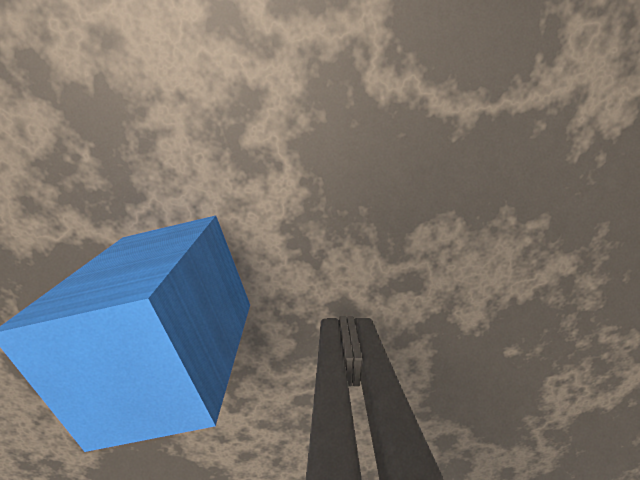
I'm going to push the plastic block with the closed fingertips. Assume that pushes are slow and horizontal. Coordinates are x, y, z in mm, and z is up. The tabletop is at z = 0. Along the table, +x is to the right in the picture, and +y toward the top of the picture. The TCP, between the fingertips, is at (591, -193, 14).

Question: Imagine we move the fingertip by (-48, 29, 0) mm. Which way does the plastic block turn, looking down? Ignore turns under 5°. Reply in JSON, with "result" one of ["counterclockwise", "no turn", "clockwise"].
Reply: {"result": "counterclockwise"}

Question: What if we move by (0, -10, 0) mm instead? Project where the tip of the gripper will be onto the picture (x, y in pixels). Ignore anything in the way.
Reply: (344, 348)

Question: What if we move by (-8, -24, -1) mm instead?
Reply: (322, 376)

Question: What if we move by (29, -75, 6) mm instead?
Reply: (406, 472)
